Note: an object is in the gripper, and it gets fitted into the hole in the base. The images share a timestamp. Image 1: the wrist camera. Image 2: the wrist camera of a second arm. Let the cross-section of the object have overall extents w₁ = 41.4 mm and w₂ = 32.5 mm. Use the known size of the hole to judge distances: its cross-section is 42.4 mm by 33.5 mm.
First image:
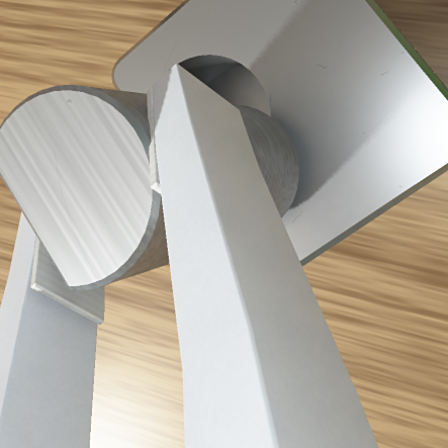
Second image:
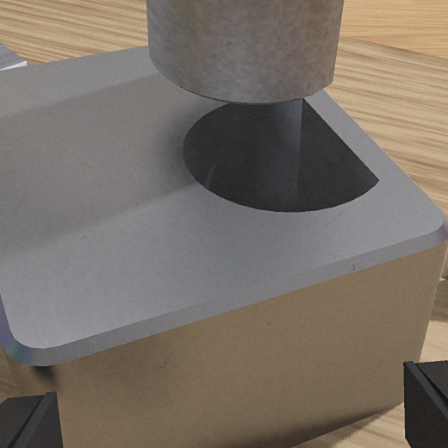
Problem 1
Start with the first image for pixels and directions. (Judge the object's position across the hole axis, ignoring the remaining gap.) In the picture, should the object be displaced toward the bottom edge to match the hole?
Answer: No

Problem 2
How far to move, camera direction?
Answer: 11.5 mm away from the camera.

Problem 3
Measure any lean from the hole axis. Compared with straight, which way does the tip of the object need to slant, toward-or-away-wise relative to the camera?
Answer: Away from the camera

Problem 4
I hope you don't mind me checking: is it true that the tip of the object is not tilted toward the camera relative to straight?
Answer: No
